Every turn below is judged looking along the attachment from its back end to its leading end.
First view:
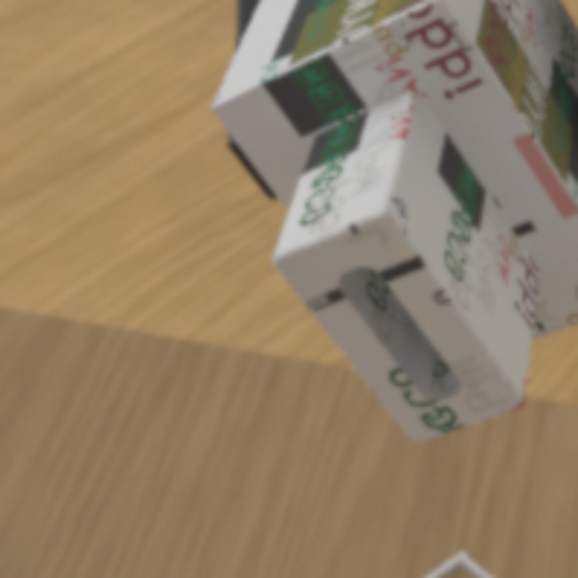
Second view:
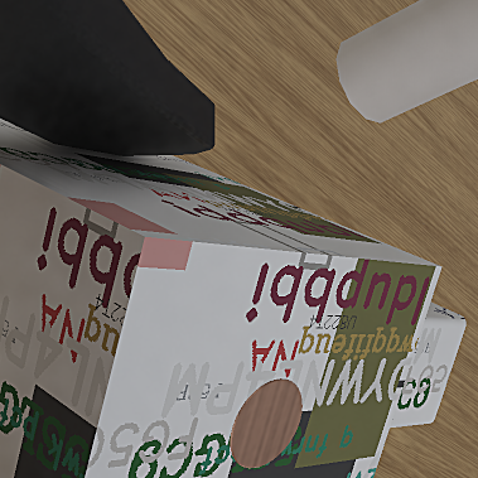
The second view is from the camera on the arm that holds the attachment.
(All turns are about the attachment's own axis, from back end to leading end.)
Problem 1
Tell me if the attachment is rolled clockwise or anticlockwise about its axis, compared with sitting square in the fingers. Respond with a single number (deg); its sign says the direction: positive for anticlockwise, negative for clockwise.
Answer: -21
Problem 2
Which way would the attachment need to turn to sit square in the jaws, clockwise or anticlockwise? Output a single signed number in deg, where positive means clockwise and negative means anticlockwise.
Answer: -21
